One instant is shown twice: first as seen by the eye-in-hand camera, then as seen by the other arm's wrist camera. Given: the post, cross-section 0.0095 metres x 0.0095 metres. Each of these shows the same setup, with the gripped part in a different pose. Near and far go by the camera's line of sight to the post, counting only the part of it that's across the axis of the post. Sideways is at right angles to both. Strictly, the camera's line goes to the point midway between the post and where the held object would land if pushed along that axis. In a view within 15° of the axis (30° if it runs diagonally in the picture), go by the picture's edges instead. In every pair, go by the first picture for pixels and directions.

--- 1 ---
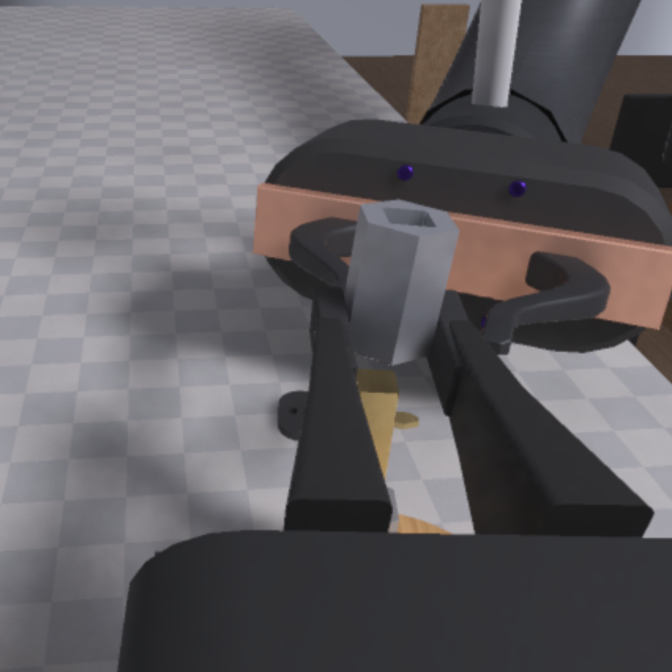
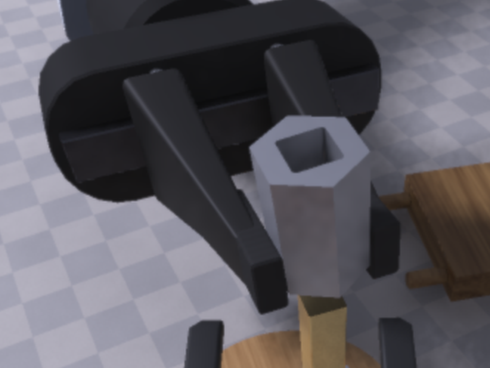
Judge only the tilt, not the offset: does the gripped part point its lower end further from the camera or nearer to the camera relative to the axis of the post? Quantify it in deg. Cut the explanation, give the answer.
4° nearer
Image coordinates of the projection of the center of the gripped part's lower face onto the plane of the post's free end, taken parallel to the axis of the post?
[377, 381]

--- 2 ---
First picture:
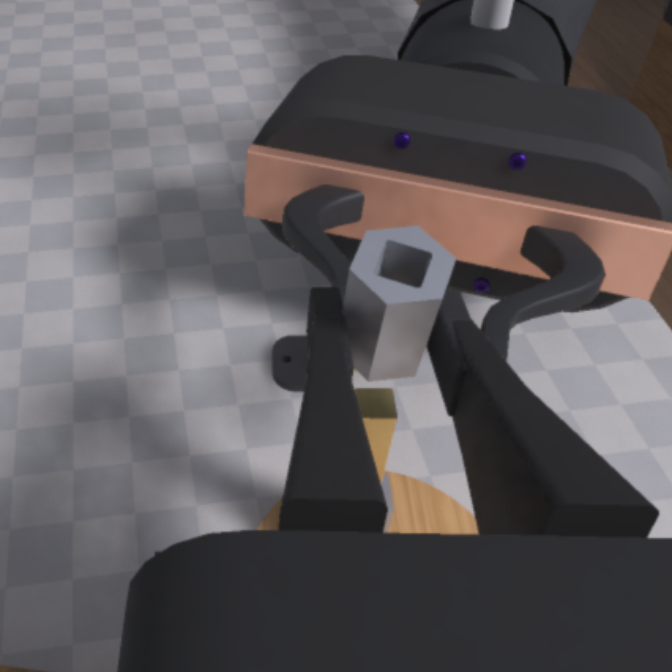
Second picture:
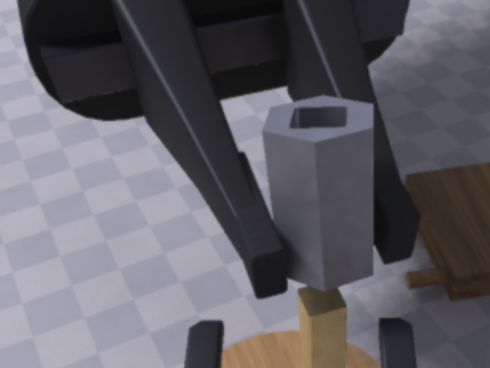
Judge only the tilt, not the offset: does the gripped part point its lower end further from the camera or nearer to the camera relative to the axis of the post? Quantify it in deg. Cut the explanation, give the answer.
11° further
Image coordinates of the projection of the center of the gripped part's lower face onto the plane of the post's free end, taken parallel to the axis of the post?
[373, 388]

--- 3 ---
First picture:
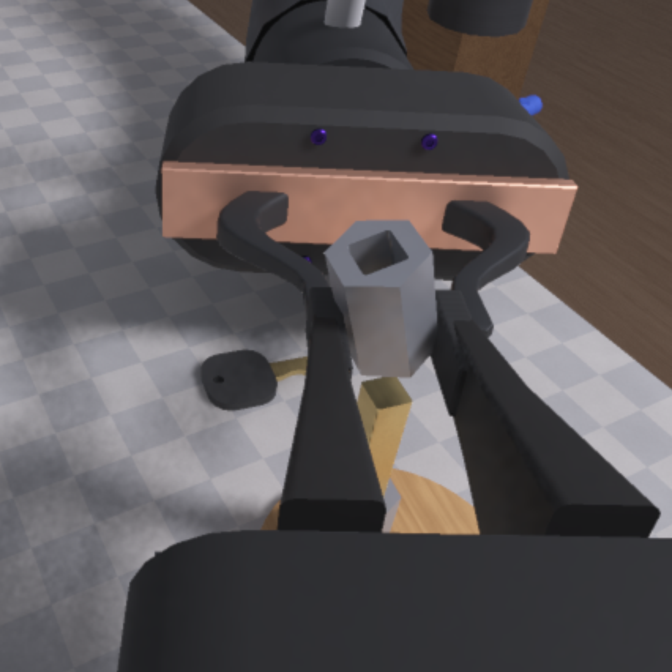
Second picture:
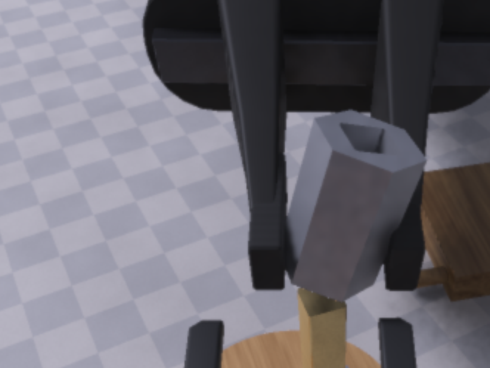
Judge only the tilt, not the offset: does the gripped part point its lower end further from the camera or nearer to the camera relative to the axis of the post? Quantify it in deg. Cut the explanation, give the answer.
12° further
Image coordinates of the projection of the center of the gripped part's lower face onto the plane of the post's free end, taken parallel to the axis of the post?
[380, 382]

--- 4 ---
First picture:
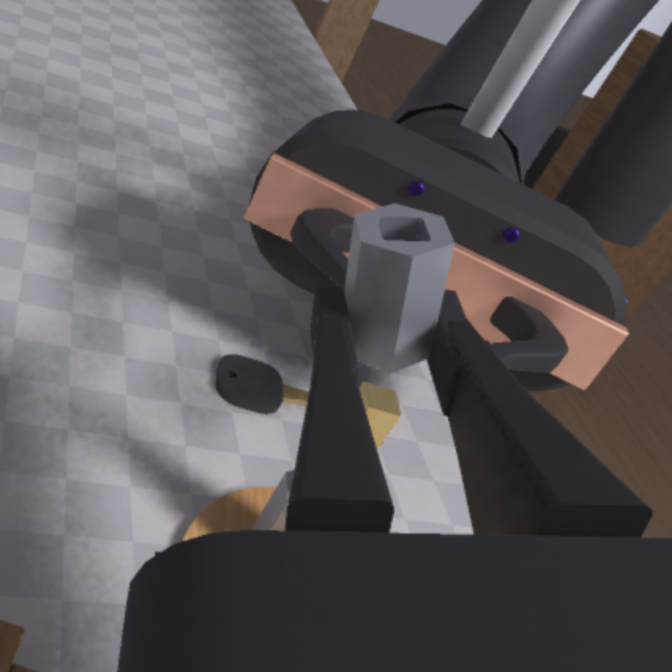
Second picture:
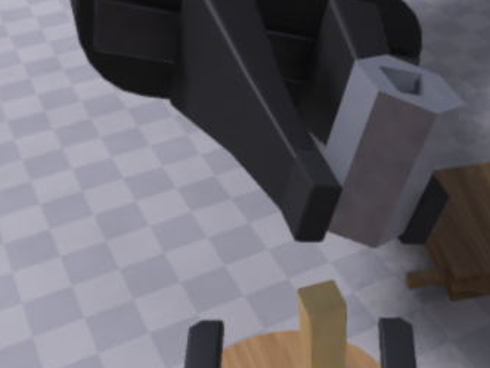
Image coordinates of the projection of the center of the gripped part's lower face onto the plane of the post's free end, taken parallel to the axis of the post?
[348, 398]

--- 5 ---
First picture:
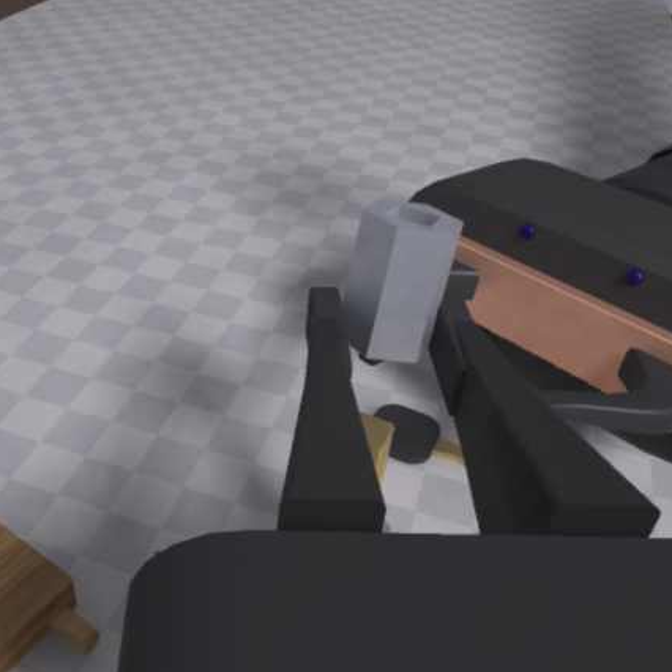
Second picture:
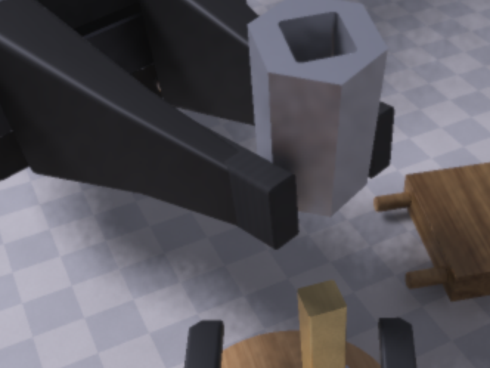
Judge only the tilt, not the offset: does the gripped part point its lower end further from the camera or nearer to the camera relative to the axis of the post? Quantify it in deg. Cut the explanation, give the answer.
11° nearer
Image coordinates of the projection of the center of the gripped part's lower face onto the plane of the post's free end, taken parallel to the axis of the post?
[364, 438]

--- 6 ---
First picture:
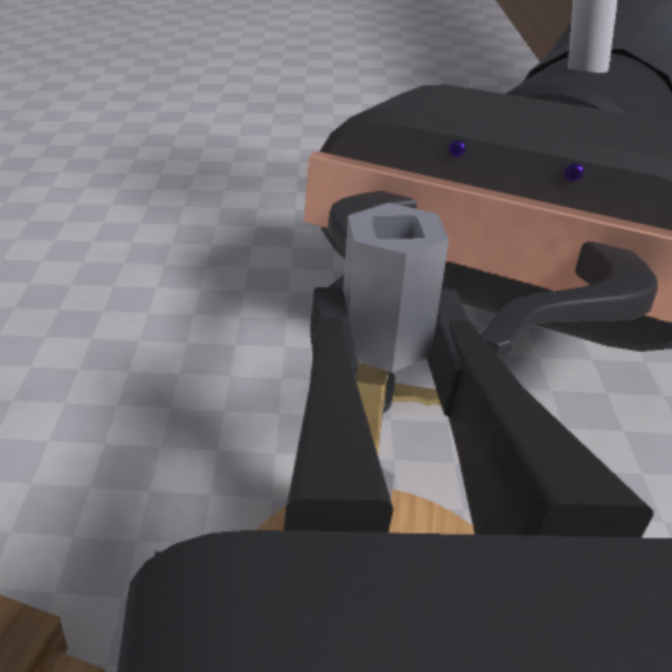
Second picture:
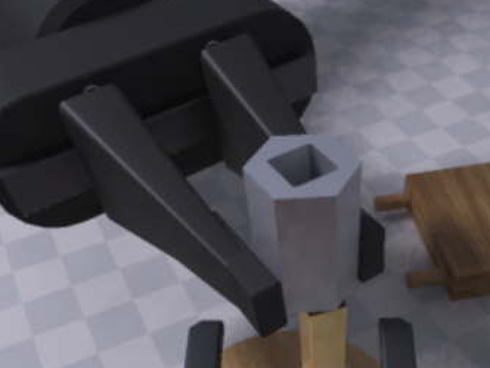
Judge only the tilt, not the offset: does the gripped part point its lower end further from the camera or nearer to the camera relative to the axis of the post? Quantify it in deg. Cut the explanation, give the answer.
0°
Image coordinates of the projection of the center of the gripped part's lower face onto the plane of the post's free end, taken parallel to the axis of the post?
[381, 369]
